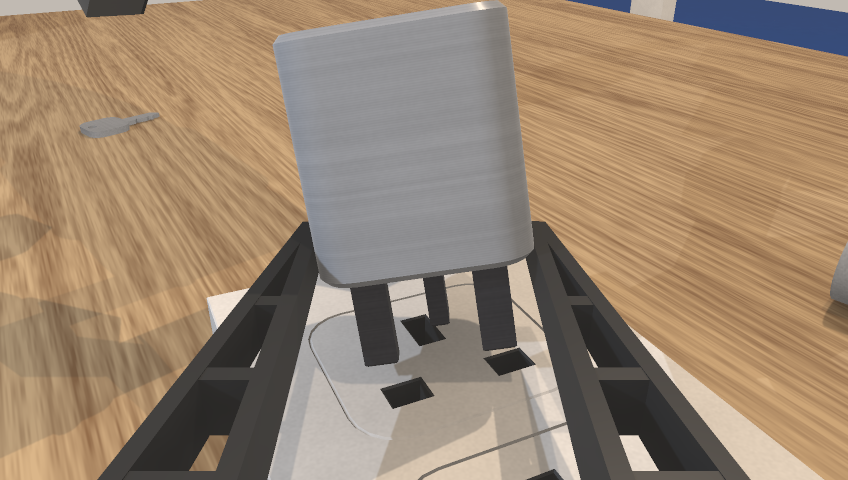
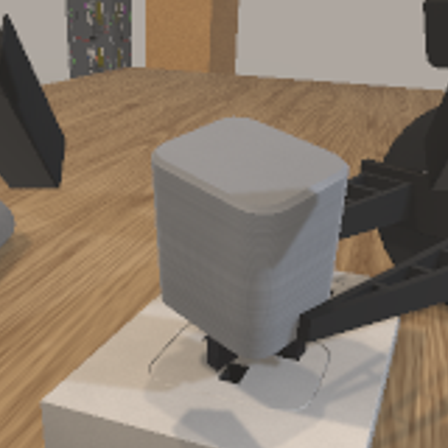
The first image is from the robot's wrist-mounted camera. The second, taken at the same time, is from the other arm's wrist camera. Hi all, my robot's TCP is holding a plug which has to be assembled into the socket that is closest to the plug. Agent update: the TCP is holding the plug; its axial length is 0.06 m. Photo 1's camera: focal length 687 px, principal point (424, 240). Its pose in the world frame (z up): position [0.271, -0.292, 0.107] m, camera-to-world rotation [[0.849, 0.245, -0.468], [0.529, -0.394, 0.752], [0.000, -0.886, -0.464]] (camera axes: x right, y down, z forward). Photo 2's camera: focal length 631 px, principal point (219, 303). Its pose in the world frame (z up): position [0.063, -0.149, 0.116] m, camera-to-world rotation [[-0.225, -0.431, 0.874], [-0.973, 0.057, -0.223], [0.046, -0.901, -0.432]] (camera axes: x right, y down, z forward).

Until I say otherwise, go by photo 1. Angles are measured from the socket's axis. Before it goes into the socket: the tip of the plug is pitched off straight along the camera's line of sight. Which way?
Toward the lens

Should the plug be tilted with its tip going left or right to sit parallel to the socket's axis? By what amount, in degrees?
Left, 9 degrees

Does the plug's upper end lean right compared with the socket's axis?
No

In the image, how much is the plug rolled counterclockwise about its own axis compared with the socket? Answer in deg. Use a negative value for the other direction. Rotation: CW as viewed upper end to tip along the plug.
-25
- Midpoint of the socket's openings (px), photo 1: (438, 349)
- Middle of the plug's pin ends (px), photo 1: (440, 333)
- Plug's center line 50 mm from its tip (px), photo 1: (400, 79)
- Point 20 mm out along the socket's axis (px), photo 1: (439, 263)
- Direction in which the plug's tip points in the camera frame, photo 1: [0.15, 0.95, 0.27]
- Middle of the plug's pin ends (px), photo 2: (241, 348)
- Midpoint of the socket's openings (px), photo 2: (242, 360)
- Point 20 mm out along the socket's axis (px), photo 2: (246, 297)
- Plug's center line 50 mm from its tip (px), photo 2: (247, 196)
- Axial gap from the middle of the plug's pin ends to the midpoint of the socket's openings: 4 mm
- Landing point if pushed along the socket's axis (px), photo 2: (240, 360)
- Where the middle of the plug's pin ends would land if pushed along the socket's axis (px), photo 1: (440, 348)
